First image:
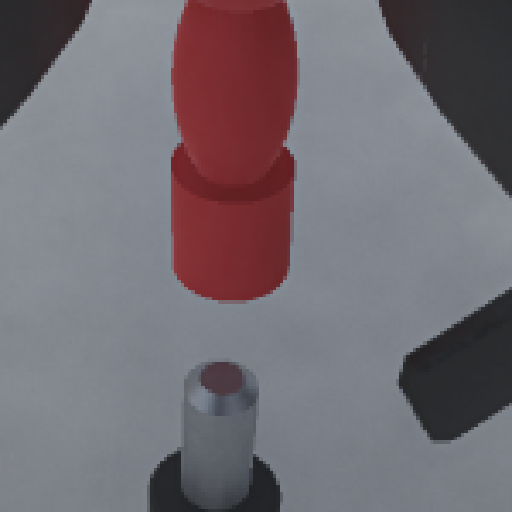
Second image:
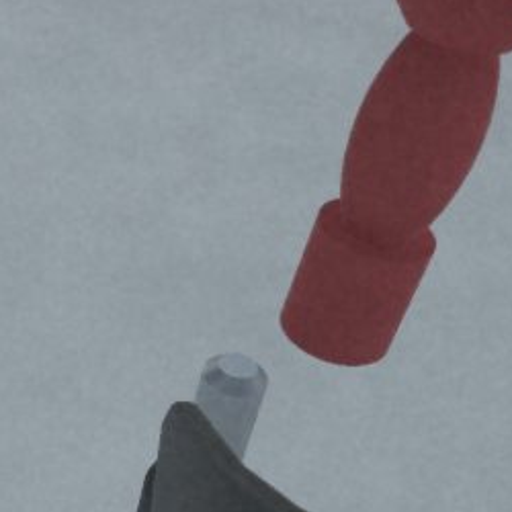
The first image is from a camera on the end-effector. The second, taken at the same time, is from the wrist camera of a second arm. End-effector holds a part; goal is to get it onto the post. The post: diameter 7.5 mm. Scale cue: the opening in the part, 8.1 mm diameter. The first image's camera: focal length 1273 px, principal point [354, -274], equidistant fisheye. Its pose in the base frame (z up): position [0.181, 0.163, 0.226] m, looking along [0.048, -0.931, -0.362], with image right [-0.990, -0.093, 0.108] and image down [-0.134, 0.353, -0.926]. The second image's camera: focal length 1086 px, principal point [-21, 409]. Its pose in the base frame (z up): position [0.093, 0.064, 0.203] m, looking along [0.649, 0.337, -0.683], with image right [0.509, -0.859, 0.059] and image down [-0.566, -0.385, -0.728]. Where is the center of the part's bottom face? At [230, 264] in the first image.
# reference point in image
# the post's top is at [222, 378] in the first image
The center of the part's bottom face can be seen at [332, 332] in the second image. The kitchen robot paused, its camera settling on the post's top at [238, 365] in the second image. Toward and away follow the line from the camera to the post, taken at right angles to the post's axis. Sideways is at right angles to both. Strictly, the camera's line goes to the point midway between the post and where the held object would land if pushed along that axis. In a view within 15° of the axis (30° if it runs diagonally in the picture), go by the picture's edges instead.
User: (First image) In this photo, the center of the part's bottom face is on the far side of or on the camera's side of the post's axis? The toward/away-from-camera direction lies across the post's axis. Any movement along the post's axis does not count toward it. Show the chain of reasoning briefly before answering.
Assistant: The first image: leading end at [230, 264], post at [222, 378]
The second image: leading end at [332, 332], post at [238, 365]
Let g be the gap along the axis, d the offset away from the first image's camera, and s the offset to the right in the first image
s ≈ 0.0 mm
In the first image it looks 11.7 mm out along the axis: 0.63 g + 0.78 d = 11.7
In the second image it looks 5.9 mm out along the axis: 0.78 g - 0.04 d - 0.62 s = 5.9
Solving: g = 8.0 mm, d = 8.5 mm
Final answer: Far side

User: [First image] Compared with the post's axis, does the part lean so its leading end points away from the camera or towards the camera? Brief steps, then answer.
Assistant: Leading end at [230, 264]
20 mm back along its center line: [234, 105]
If it were straight, that would be at [242, 111]
The difference has a component of 5.9 px away from the camera
At about 6.85 px/mm, that's 5.9 / 6.85 = 0.9 mm
Its upper end leans asin(0.9 / 20) = 3° that way, so its leading end points towards the camera
Final answer: Towards

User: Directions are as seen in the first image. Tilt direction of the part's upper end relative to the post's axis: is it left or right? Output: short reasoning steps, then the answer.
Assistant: Leading end at [230, 264]
20 mm back along its center line: [234, 105]
If it were straight, that would be at [242, 111]
The difference has a component of 8.9 px left
At about 11.09 px/mm, that's 8.9 / 11.09 = 0.8 mm
Its upper end leans asin(0.8 / 20) = 2° that way, so its leading end points right
Final answer: Left
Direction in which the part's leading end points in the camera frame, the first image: [-0.07, 0.94, 0.32]
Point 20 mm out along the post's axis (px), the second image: [282, 215]
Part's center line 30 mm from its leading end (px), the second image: [445, 64]
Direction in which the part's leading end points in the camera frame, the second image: [-0.11, 0.74, 0.66]
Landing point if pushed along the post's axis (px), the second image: [312, 388]
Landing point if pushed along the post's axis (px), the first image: [227, 316]

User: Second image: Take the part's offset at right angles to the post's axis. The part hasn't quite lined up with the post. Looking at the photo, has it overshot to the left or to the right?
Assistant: It has overshot to the right.

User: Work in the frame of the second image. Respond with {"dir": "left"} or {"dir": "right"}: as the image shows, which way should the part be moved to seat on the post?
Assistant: {"dir": "left"}
